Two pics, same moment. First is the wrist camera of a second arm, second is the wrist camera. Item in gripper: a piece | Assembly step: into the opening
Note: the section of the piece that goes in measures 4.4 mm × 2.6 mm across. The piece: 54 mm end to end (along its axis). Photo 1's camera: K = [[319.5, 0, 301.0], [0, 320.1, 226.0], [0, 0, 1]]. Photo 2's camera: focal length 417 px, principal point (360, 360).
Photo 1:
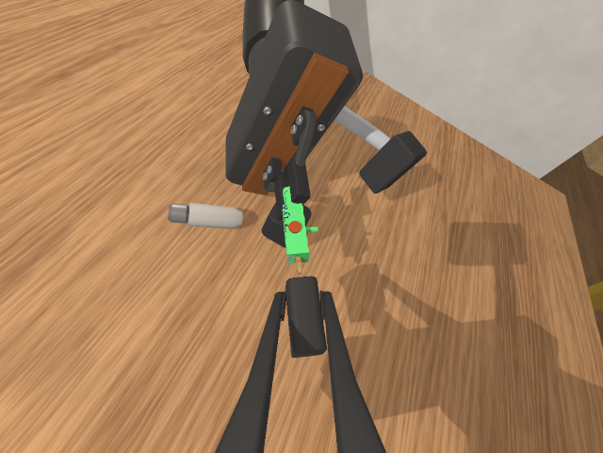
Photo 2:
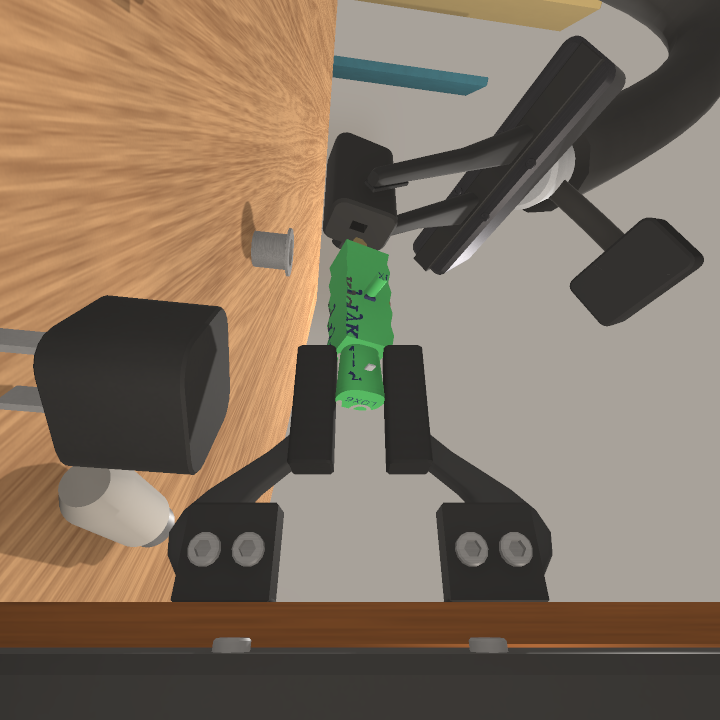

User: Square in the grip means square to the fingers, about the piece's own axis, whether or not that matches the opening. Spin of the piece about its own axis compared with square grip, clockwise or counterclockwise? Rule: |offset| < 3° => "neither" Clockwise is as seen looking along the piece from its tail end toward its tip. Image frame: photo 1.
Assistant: Clockwise
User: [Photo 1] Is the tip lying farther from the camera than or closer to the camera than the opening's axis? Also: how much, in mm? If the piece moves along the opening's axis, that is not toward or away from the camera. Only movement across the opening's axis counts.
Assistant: 0.0 mm
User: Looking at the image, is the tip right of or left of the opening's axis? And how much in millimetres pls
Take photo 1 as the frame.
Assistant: 0.0 mm
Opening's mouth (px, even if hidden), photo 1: (300, 283)
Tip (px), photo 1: (299, 273)
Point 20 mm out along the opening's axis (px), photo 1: (296, 249)
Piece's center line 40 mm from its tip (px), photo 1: (292, 210)
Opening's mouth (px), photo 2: (358, 226)
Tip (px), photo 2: (358, 239)
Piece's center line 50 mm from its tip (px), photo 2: (359, 385)
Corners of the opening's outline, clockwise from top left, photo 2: (352, 220), (367, 225), (363, 233), (349, 228)
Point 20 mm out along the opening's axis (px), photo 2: (358, 274)
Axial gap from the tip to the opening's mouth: 5.7 mm
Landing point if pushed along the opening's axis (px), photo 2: (358, 226)
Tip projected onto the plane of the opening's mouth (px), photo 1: (301, 283)
